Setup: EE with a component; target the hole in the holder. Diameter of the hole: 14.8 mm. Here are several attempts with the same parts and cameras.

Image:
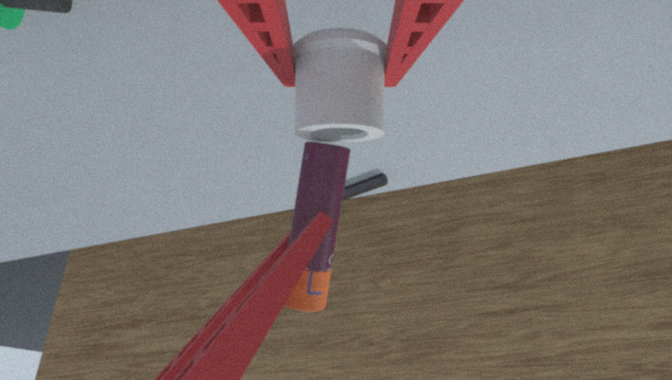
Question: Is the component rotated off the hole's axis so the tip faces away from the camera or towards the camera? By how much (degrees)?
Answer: Towards, 6 degrees

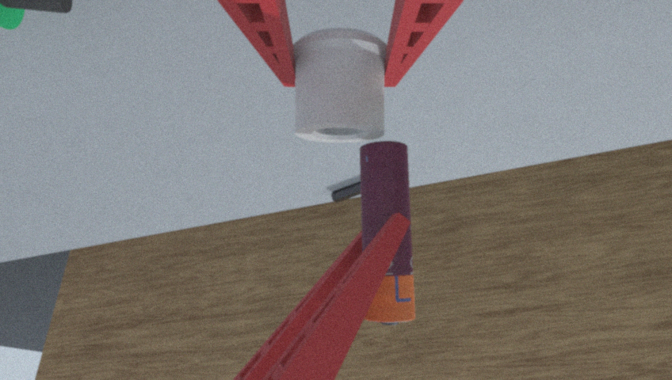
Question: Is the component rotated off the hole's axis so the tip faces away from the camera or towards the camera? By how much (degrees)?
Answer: Away, 5 degrees

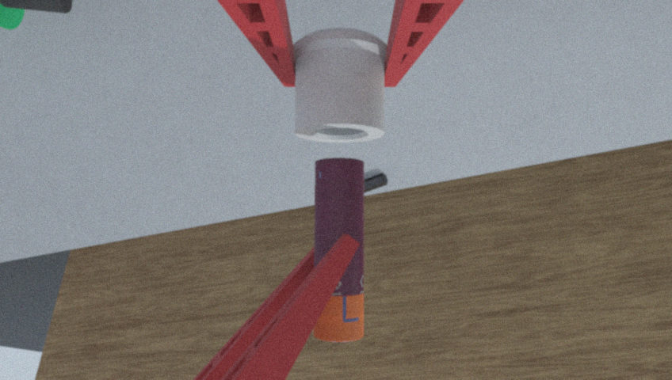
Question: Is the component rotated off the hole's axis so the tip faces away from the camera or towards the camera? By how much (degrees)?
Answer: 0 degrees
